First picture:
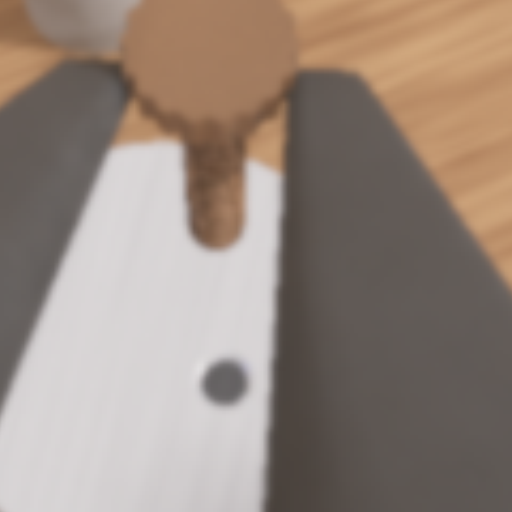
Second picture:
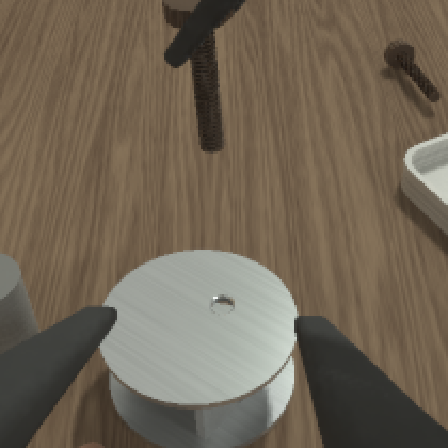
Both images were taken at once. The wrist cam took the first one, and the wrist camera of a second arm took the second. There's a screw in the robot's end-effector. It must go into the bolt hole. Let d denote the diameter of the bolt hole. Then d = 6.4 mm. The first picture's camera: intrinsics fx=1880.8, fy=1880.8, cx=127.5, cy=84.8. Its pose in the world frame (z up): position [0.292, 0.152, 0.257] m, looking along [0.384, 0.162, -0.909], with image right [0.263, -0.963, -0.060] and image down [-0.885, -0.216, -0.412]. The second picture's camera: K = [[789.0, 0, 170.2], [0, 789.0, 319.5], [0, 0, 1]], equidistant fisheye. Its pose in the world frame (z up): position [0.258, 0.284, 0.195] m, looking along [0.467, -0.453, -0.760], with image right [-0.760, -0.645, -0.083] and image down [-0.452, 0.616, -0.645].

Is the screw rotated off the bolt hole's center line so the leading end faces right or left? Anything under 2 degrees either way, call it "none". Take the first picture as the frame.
none

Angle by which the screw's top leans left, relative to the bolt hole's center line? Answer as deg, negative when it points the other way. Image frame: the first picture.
-0.2

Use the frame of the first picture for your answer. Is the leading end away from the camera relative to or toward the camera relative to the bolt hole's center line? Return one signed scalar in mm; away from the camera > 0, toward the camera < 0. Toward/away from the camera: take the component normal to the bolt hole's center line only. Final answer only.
0.2

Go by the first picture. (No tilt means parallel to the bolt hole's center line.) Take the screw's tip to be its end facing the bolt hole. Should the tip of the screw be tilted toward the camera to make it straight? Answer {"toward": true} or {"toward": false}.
{"toward": false}

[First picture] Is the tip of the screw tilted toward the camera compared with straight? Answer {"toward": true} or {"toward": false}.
{"toward": true}
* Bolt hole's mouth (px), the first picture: (224,380)
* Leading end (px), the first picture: (216,225)
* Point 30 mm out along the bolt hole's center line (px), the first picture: (220,307)
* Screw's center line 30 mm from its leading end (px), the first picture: (211,90)
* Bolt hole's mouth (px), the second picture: (222,304)
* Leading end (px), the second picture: (212,146)
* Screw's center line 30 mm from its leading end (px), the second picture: (200,33)
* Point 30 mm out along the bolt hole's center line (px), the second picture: (217,227)
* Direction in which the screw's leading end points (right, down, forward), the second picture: [0.11, 0.66, 0.75]
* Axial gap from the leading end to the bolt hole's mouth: 56.0 mm
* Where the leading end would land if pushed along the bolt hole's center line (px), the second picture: (221,304)
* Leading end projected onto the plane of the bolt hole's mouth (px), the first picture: (224,379)

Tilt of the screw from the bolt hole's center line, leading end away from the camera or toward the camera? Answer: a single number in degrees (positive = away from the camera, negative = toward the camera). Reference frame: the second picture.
-1.0
